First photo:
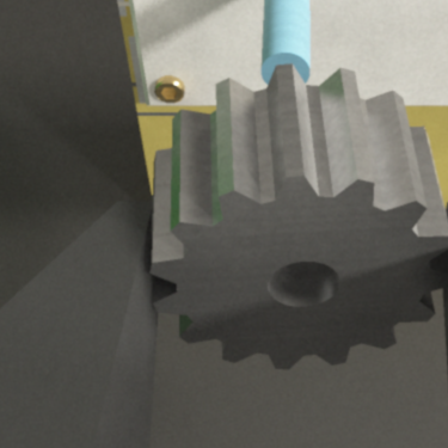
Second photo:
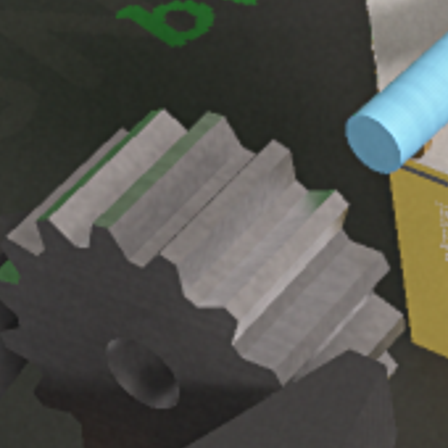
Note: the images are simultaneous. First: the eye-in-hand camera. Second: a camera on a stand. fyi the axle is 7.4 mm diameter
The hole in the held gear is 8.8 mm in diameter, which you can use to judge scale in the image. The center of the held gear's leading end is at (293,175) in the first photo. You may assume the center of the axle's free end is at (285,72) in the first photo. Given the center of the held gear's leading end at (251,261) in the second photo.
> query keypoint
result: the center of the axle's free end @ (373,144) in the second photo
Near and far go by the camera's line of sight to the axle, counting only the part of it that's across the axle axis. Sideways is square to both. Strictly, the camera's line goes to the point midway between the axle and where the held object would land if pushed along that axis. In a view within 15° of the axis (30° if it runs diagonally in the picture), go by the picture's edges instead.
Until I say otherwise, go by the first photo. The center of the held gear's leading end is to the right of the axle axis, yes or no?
Yes
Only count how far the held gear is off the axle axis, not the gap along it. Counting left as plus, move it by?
1.3 mm
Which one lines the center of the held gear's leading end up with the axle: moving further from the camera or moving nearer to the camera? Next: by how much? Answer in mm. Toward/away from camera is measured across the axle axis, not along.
Further, 0.8 mm
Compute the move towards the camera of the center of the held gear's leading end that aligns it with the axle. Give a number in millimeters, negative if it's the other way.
-0.8
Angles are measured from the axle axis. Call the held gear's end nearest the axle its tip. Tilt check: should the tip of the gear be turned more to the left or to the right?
right
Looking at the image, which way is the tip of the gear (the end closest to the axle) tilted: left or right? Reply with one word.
left
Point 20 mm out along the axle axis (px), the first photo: (284,167)
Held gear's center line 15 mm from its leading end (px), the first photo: (301,261)
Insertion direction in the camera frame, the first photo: [0.00, -0.78, 0.63]
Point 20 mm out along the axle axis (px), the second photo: (256,250)
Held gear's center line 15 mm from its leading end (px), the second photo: (164,350)
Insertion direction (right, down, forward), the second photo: [0.56, -0.62, 0.55]
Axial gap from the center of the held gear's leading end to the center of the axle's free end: 22.3 mm
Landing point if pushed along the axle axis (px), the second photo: (382,142)
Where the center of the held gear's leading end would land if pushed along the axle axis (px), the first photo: (294,68)
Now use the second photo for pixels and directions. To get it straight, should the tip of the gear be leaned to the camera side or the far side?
Lean it 3° to the camera side.
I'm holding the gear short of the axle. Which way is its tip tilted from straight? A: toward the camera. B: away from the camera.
B
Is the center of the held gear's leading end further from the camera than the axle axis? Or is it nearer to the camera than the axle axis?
Nearer
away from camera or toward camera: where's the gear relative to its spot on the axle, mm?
toward camera, 1.4 mm
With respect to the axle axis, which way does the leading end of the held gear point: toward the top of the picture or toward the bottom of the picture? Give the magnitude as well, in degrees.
Up, 3 degrees
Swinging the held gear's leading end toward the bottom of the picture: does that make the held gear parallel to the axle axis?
Yes
